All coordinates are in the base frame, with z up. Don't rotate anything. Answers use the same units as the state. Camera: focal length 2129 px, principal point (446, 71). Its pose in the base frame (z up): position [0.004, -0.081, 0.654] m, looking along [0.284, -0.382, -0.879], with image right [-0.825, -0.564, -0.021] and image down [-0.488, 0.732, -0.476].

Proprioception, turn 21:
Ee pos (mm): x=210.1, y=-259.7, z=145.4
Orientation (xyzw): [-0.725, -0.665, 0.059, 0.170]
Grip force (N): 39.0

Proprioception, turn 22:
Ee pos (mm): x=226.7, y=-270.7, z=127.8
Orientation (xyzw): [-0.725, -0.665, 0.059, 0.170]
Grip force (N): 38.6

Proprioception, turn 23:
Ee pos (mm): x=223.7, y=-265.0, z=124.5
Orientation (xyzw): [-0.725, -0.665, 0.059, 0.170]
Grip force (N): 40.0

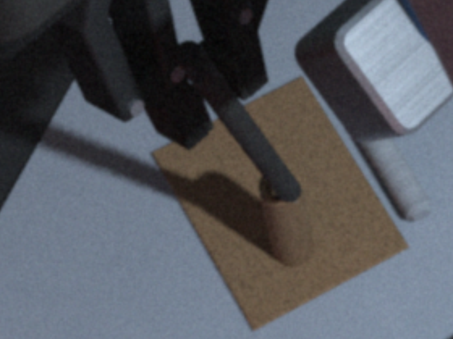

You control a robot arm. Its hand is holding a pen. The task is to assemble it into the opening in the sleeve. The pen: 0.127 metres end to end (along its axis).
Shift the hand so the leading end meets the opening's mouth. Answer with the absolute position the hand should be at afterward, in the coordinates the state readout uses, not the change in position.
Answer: x=231.3, y=-266.5, z=124.3
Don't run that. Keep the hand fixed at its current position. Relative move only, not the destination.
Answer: x=0.0, y=0.0, z=0.0
